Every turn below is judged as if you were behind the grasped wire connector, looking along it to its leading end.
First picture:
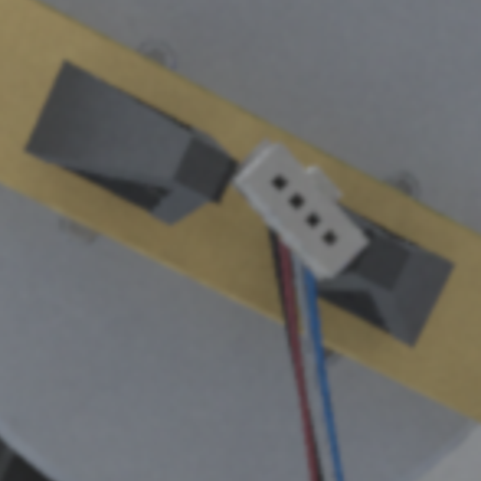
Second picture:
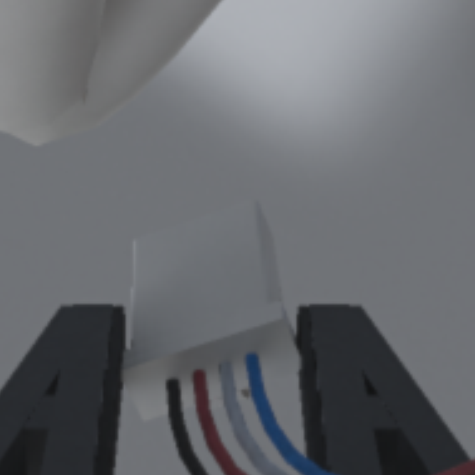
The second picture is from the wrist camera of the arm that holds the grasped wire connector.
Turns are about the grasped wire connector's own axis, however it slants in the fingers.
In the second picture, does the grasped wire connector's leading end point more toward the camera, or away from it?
Away
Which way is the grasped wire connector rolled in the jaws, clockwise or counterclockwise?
Counterclockwise
